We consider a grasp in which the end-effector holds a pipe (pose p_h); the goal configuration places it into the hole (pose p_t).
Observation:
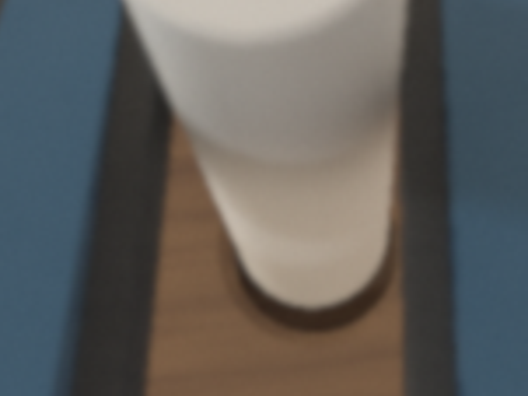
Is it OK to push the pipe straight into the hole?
Yes. It's lined up and straight, so guide it straight in.
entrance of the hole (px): [315, 246]
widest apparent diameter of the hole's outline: 170 px
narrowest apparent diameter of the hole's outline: 166 px
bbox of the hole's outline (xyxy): [231, 162, 398, 332]
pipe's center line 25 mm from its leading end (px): [306, 195]
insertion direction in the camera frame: [0.00, 0.31, 0.95]
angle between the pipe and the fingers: 46°
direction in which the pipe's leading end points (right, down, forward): [0.00, 0.31, 0.95]
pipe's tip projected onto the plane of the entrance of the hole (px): [315, 246]
